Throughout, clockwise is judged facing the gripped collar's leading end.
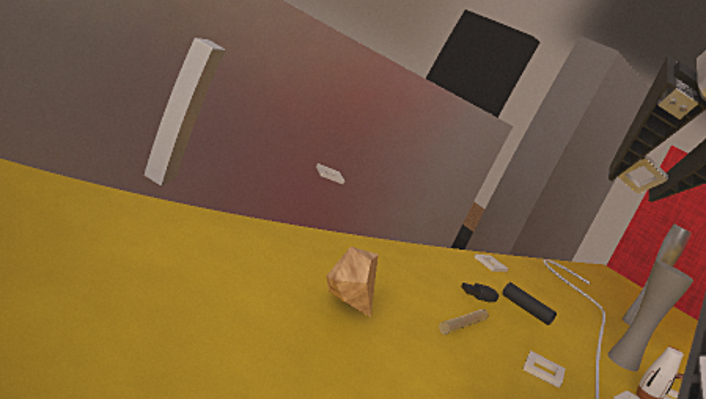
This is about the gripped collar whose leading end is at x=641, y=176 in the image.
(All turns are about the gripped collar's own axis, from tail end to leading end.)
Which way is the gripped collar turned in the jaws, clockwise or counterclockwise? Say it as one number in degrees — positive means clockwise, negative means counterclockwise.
15.2
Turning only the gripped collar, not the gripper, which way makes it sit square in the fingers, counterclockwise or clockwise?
counterclockwise
